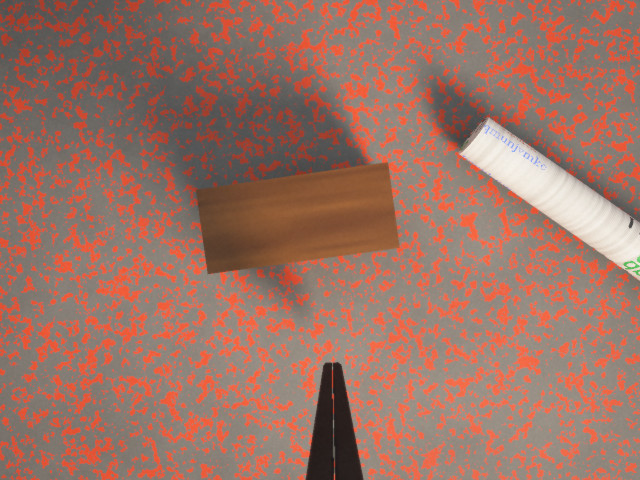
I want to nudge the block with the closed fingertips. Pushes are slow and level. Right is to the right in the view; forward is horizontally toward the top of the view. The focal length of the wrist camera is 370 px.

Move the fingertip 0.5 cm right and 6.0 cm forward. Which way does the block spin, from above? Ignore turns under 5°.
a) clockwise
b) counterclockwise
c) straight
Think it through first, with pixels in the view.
The push goes from (332, 366) to (345, 201).
In the view, it goes mostly up.
The center of mass is at (300, 220).
The push's line passes right of the center of mass.
Pushing up, right of the center of mass, turns it counterclockwise.
Answer: b

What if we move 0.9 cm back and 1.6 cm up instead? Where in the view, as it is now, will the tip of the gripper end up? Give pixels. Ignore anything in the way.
(332, 411)

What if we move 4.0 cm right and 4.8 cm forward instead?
(444, 234)
